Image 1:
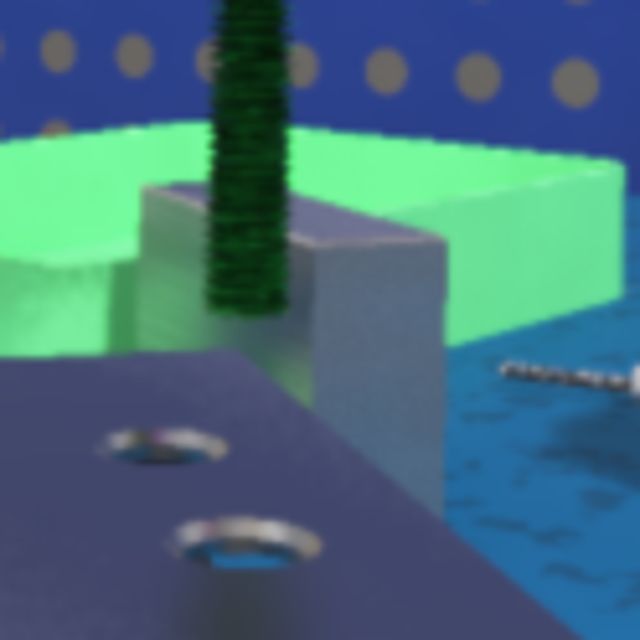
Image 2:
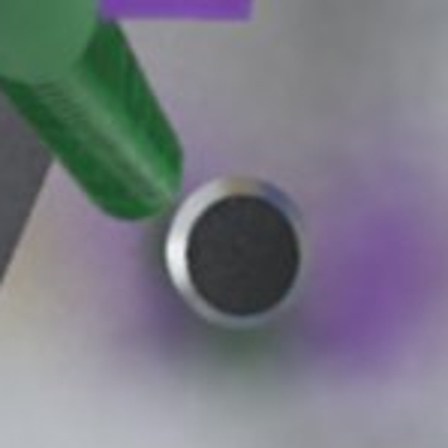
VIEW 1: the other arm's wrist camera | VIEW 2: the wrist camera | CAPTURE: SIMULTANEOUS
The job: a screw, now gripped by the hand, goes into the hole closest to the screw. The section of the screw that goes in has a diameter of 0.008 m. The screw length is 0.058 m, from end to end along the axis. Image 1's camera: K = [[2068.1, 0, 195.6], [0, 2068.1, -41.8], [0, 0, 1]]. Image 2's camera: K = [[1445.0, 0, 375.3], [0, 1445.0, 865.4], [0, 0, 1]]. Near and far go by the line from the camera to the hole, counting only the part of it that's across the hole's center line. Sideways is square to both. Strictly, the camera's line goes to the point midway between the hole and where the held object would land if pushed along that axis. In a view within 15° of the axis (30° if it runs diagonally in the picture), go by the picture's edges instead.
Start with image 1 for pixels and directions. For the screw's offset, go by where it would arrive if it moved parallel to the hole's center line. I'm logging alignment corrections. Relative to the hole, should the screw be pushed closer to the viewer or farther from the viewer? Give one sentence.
It should be pushed closer to the viewer.
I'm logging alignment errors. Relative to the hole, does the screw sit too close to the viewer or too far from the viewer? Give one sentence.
It sits too far from the viewer.
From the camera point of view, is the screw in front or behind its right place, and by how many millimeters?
Behind, 1.7 mm
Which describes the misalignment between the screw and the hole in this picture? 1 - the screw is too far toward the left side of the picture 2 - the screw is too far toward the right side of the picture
2
